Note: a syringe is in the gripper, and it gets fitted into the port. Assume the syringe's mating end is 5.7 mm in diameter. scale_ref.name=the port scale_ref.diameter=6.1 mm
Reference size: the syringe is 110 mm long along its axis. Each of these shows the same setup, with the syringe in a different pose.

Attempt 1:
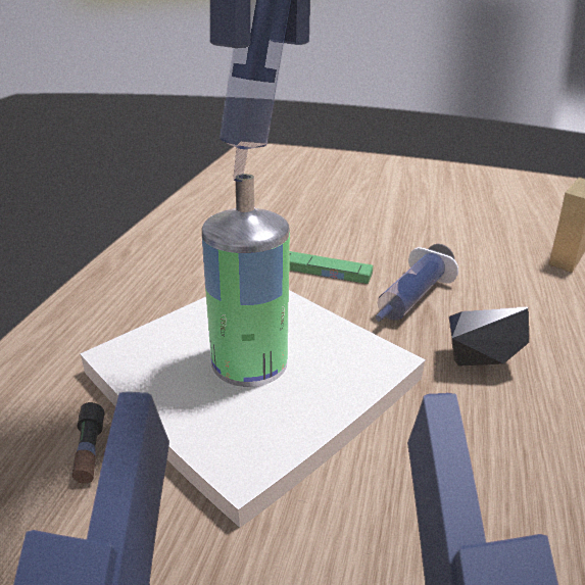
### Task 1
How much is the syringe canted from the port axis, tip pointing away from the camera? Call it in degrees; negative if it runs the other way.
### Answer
-5

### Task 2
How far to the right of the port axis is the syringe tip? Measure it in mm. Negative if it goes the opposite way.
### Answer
-3.4
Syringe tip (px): (237,180)
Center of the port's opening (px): (244,176)
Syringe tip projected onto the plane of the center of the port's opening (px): (237,181)
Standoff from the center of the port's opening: 0.6 mm

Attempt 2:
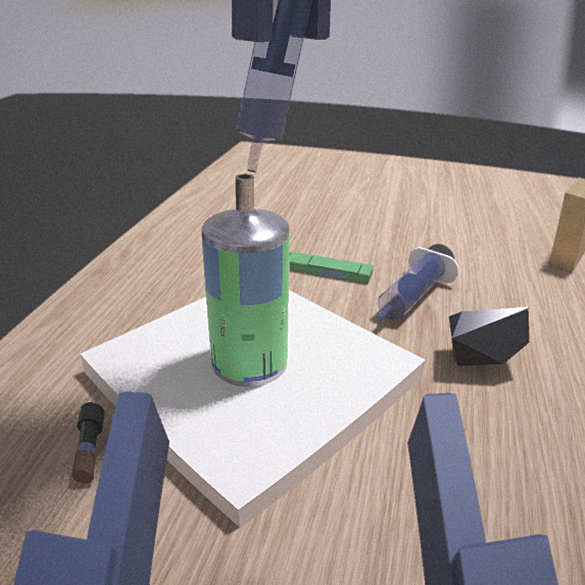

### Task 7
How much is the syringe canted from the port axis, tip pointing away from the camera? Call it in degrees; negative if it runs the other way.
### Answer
-6

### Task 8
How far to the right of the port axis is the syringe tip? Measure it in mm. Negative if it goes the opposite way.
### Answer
3.4
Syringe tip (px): (251,171)
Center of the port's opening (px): (244,176)
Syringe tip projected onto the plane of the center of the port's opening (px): (251,177)
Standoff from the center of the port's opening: 3.1 mm

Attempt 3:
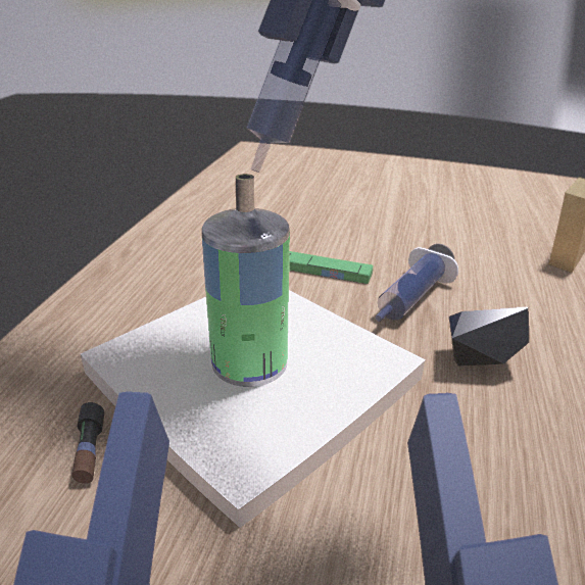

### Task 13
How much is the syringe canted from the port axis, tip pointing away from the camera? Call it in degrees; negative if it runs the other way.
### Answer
-13

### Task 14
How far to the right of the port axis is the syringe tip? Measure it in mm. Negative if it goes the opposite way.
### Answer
5.1
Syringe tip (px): (255,170)
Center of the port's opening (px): (244,176)
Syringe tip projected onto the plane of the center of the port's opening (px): (255,172)
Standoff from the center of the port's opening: 1.1 mm

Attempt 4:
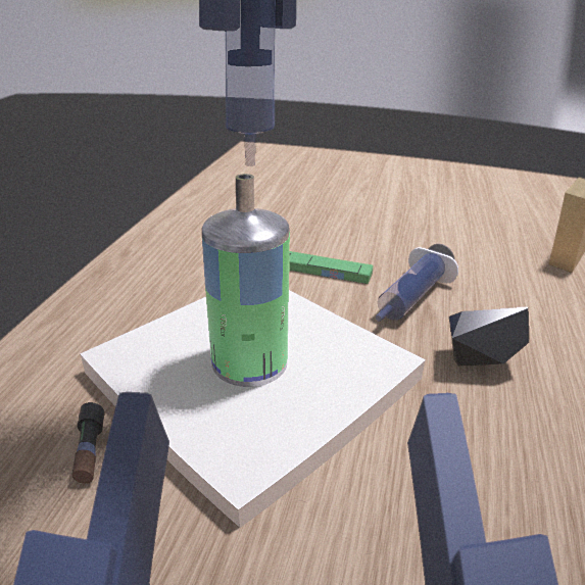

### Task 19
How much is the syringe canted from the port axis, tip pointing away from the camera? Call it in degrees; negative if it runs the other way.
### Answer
0

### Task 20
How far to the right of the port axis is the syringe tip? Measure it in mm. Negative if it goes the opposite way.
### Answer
2.8
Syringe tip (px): (250,165)
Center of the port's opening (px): (244,176)
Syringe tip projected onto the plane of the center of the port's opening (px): (250,179)
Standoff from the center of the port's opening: 7.1 mm

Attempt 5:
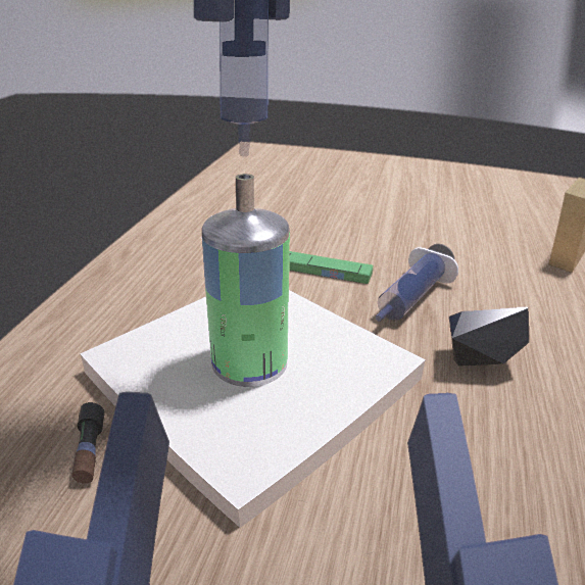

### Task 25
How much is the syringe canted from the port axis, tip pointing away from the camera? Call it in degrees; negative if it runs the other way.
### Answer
0

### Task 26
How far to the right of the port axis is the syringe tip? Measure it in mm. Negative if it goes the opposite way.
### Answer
0.0
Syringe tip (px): (244,155)
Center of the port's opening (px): (244,176)
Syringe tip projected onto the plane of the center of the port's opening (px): (244,176)
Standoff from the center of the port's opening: 11.0 mm

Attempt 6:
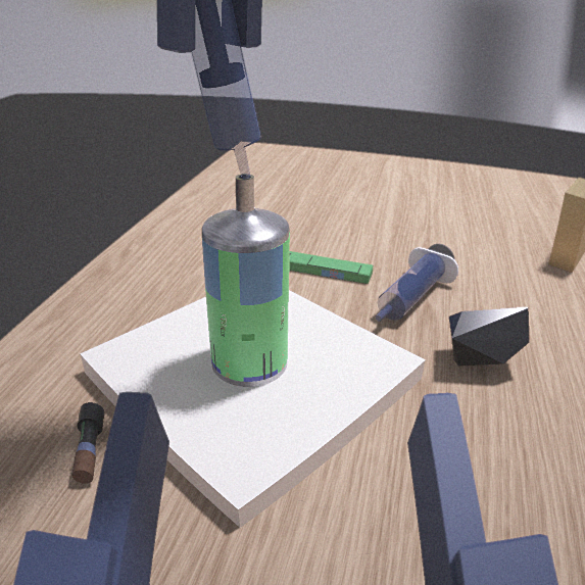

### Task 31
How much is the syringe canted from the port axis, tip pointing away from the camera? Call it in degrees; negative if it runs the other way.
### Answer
4

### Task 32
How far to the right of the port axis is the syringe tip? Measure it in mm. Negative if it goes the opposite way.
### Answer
0.7
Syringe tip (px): (246,176)
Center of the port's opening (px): (244,176)
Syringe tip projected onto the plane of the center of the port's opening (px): (246,178)
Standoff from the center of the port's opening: 0.6 mm

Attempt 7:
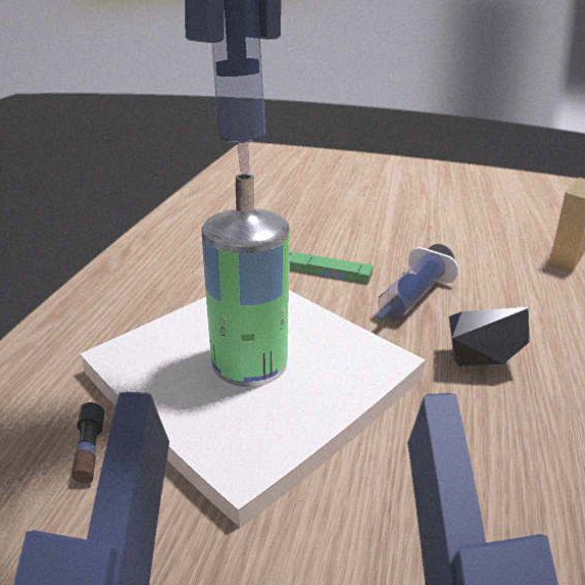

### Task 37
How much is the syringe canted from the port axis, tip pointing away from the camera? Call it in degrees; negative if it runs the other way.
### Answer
-1

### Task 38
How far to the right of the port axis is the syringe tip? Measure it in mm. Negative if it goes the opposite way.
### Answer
0.2
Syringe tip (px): (245,172)
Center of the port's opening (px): (244,176)
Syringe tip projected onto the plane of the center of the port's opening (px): (245,176)
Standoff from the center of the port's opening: 2.1 mm

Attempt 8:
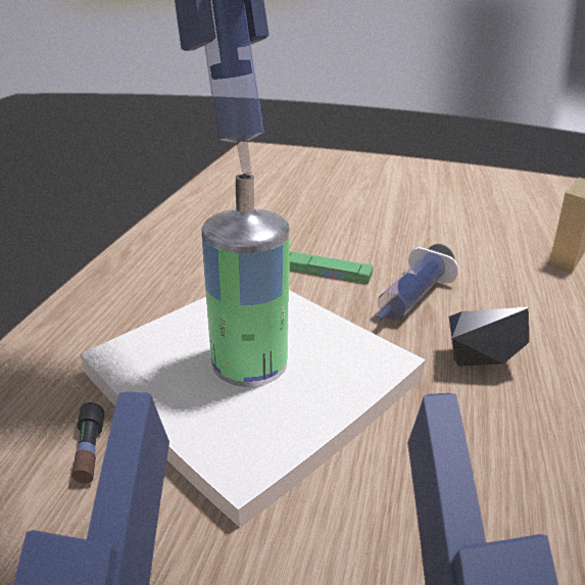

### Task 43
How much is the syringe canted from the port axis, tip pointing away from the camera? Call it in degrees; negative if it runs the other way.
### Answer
-14

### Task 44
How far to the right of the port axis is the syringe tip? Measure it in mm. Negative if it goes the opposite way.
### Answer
1.2
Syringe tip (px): (247,173)
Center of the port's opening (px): (244,176)
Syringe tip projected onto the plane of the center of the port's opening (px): (247,176)
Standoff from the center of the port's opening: 1.3 mm
